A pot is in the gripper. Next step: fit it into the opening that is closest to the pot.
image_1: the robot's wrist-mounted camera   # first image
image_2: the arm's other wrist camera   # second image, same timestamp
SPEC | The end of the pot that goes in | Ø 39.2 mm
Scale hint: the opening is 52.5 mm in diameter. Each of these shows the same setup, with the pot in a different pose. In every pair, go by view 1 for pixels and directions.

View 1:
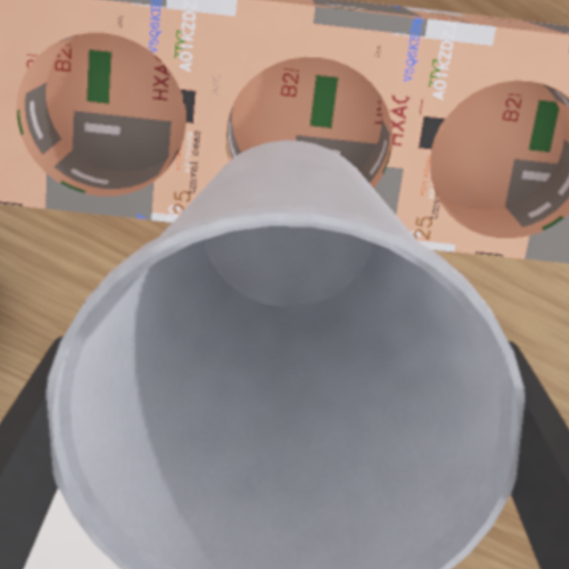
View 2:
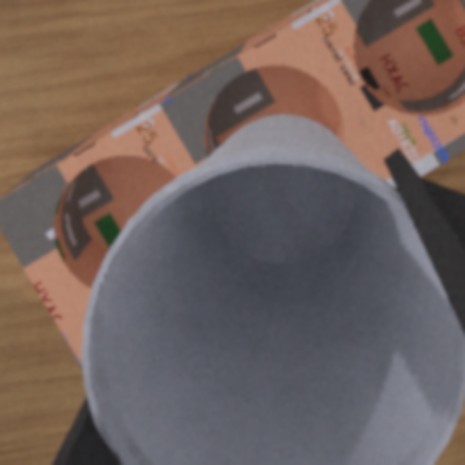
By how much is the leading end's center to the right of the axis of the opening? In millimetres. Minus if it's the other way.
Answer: -6

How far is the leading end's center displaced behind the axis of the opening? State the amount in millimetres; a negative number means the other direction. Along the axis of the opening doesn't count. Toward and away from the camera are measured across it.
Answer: 1
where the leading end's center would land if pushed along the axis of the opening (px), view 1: (289, 142)

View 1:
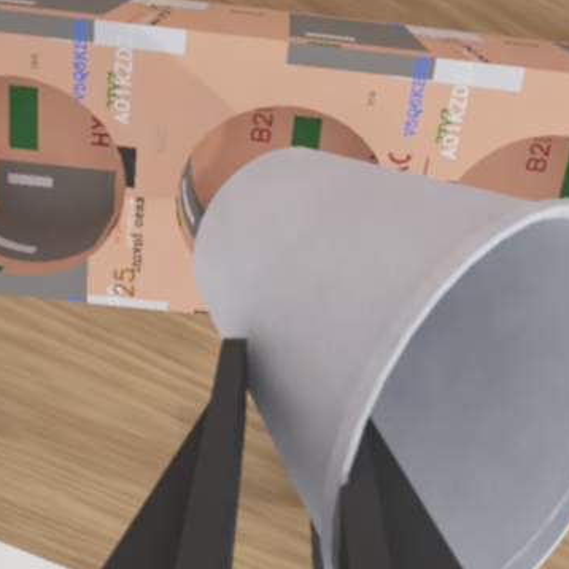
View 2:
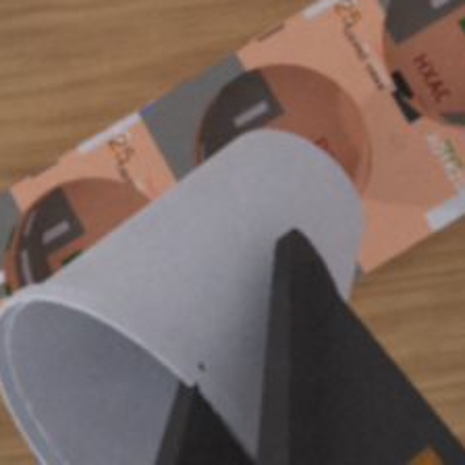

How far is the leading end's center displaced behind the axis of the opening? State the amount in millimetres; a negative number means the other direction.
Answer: -5
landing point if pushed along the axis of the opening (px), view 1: (283, 189)

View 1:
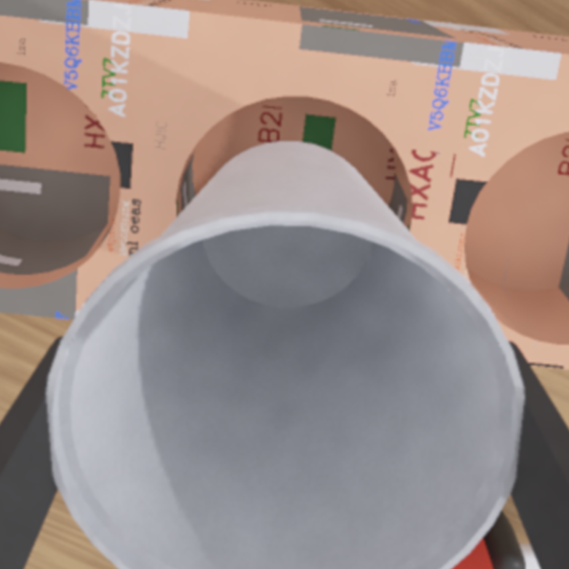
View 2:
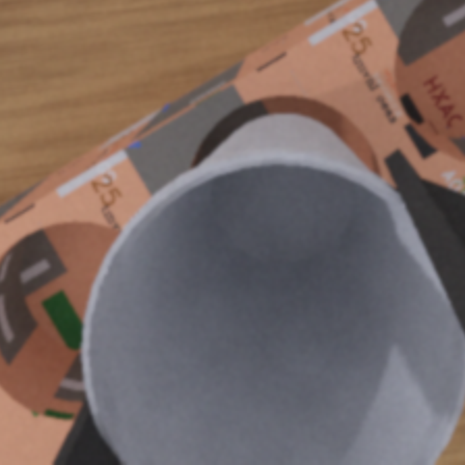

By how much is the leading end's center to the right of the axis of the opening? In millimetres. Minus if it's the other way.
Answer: -1

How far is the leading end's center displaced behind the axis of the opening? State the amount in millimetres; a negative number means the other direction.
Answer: 2
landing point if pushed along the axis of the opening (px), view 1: (287, 220)

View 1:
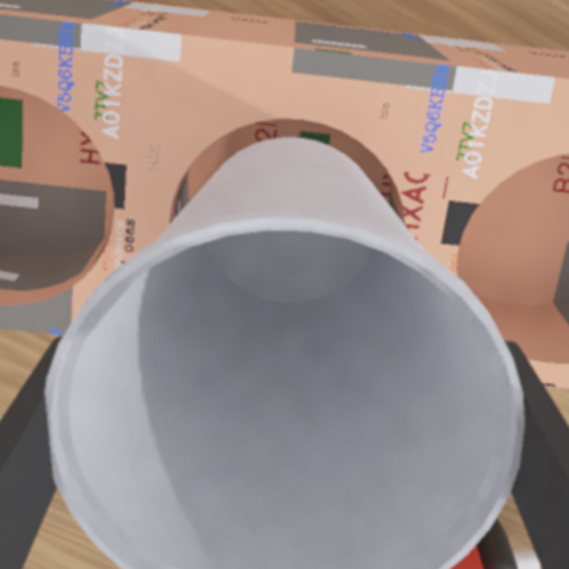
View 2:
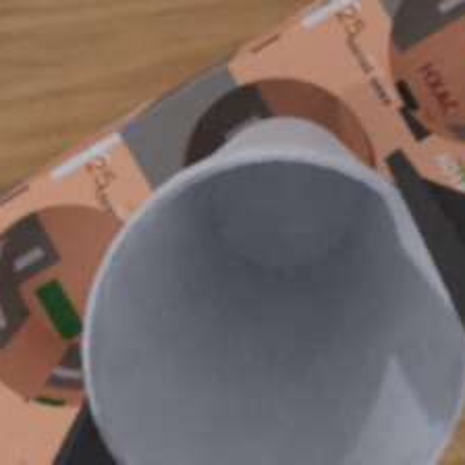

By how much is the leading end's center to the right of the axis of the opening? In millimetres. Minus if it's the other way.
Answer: 1

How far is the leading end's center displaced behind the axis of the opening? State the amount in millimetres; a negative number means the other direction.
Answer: -3
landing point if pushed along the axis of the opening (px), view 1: (290, 217)
